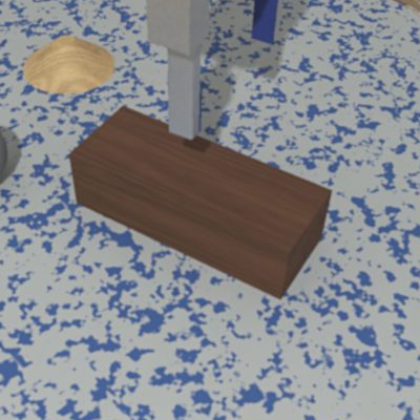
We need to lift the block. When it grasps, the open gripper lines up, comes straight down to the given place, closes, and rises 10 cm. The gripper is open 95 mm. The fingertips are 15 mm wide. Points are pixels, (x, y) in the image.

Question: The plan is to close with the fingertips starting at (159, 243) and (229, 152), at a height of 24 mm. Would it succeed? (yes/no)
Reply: yes
